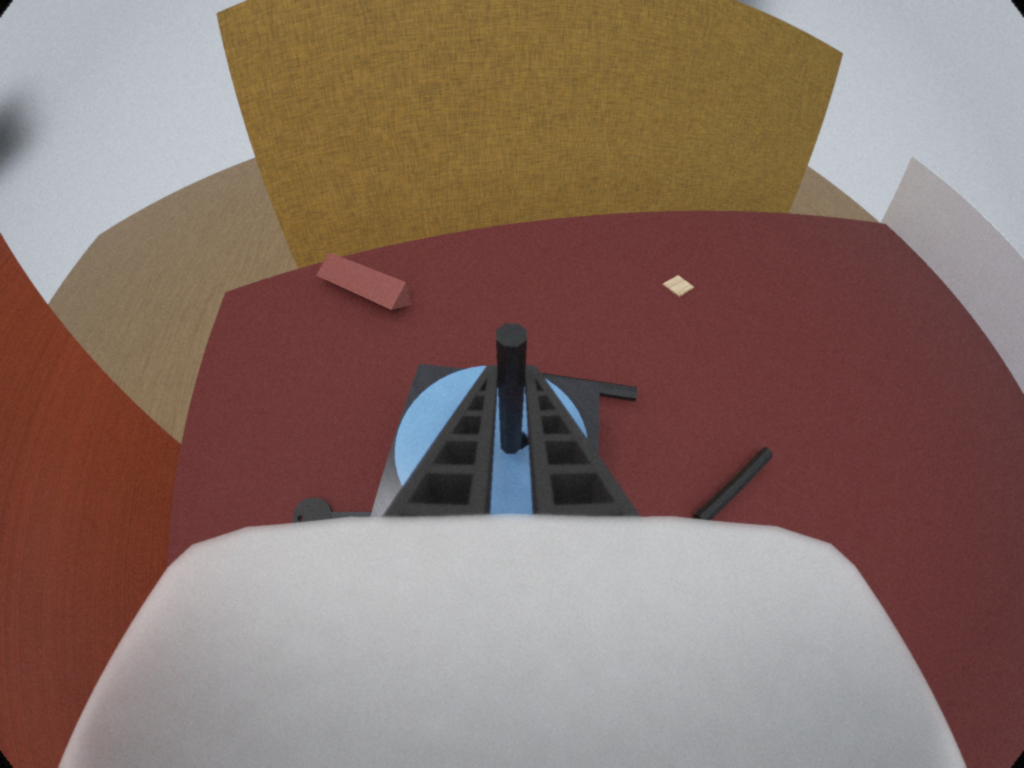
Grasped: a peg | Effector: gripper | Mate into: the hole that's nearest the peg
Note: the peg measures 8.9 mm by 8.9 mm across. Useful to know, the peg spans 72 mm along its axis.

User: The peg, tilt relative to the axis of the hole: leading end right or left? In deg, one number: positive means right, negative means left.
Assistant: -1
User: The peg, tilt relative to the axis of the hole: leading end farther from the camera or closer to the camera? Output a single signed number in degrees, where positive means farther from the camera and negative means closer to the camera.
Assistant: 1
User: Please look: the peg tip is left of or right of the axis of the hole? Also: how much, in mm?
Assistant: Left, 3.4 mm
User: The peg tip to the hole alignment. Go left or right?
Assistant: Right
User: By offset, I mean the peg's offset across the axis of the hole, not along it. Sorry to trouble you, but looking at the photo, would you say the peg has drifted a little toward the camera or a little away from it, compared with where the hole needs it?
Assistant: toward
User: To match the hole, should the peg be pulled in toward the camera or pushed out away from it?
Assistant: Pushed out
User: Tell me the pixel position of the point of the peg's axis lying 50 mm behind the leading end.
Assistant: [511, 378]
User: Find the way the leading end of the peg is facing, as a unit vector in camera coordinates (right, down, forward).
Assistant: [-0.01, 0.57, 0.82]
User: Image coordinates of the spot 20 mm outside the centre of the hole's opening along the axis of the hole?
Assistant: [518, 416]
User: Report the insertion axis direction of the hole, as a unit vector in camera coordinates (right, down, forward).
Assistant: [0.00, 0.59, 0.81]
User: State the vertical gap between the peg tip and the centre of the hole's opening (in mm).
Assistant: 1.8 mm
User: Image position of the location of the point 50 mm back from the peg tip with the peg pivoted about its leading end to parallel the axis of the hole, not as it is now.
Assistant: [509, 375]
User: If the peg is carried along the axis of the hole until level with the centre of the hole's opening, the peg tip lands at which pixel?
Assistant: [510, 446]
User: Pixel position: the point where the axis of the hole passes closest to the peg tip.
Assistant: [518, 438]
